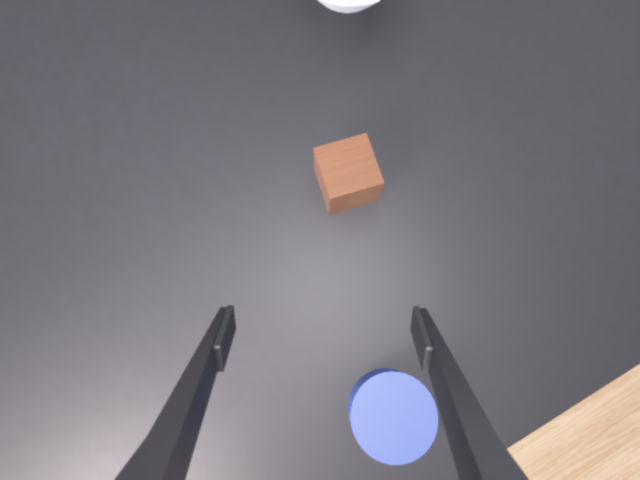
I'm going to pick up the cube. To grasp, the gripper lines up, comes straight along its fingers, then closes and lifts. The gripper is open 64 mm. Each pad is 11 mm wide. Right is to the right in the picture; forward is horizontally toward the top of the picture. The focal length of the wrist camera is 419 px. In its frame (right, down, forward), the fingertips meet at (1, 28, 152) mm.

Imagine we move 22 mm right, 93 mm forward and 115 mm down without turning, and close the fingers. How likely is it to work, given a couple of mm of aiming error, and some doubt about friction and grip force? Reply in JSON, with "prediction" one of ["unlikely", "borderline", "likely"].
{"prediction": "borderline"}
